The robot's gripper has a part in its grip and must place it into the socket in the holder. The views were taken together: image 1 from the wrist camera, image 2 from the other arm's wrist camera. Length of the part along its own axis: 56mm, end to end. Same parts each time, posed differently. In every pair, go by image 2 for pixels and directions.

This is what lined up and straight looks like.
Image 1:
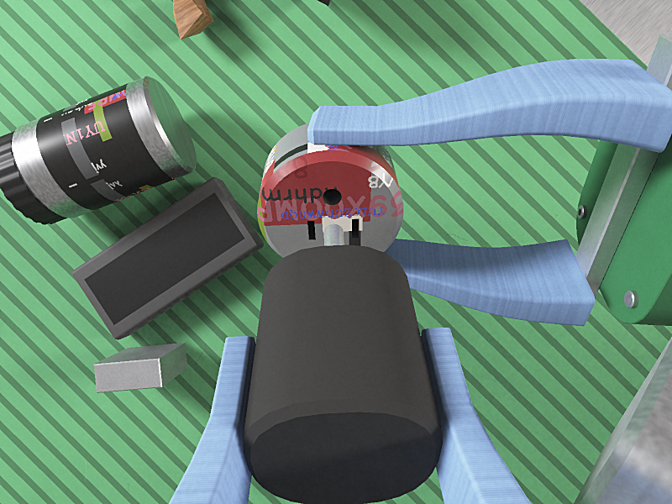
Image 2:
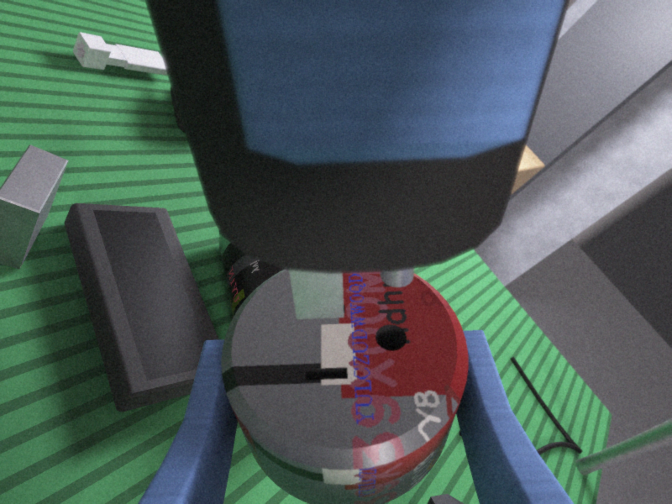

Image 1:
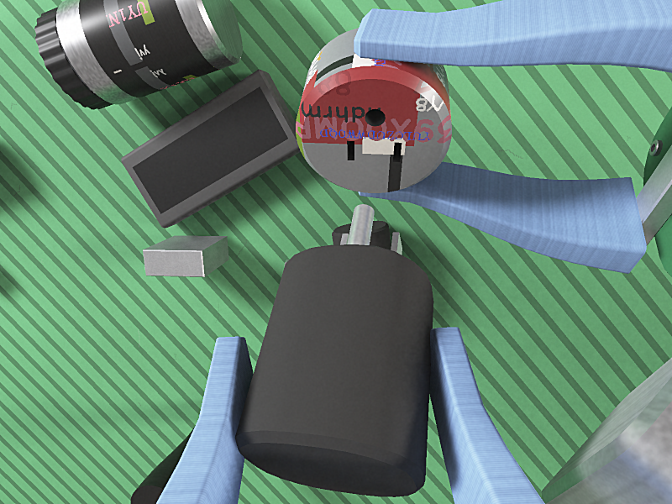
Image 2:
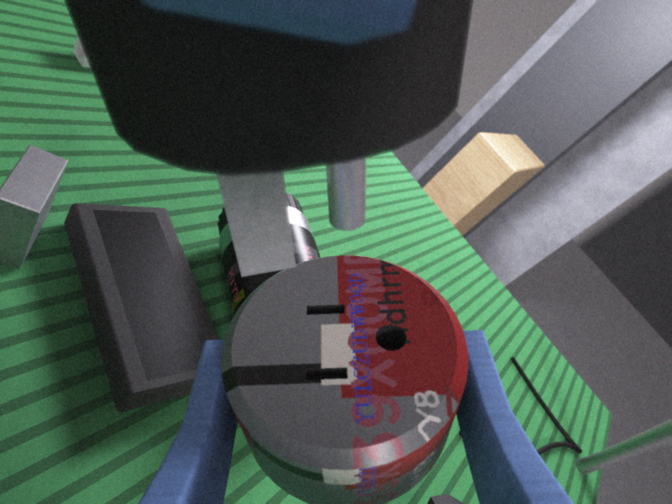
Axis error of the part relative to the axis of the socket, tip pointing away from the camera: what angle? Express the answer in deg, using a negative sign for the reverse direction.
-4
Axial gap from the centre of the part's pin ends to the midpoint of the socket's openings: 2.57 cm

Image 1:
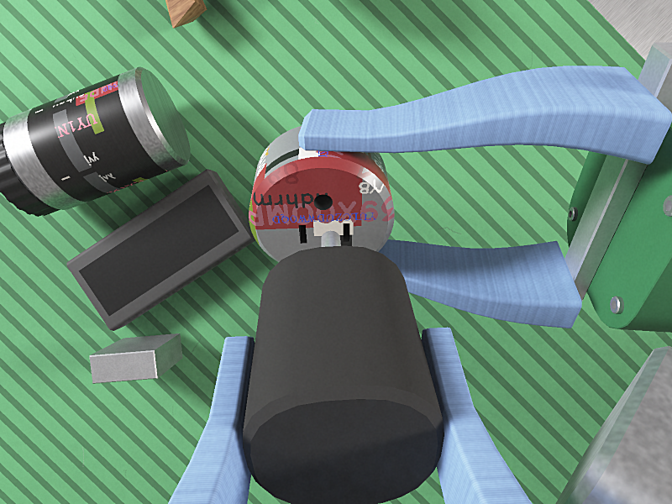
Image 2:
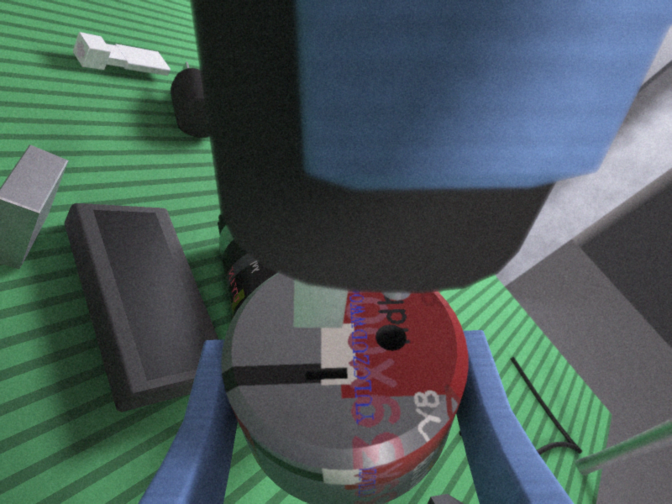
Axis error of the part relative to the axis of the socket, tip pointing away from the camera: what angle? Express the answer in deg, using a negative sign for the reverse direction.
1
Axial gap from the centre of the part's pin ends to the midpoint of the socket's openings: 1.55 cm

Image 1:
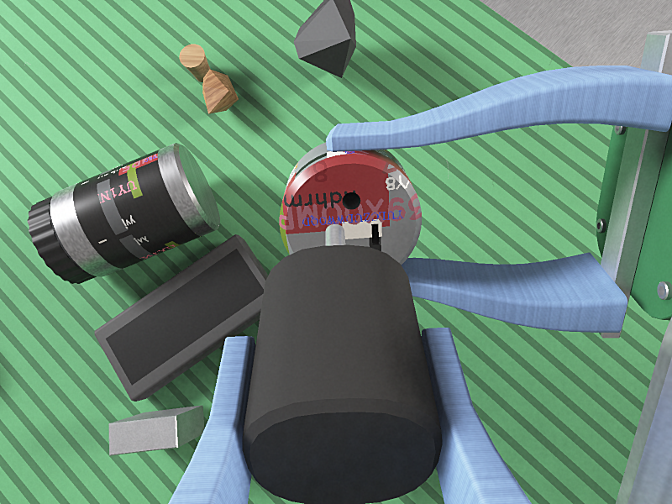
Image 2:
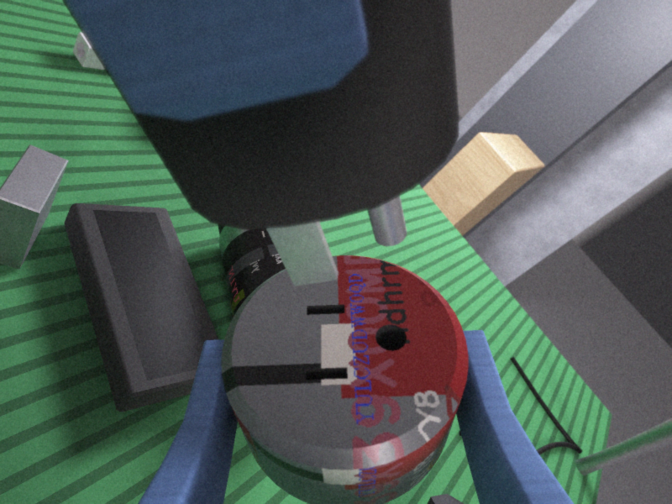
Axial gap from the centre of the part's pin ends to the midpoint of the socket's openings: 1.76 cm
